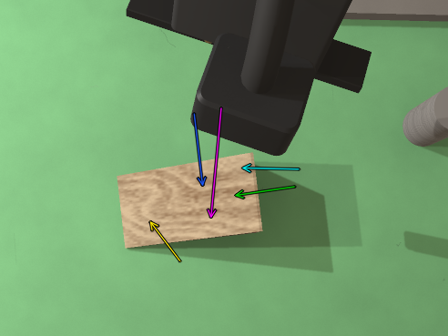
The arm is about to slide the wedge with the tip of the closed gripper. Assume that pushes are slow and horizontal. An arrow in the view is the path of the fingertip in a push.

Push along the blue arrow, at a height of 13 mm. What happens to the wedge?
It slides along with almost no turn.

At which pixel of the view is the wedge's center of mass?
(206, 200)
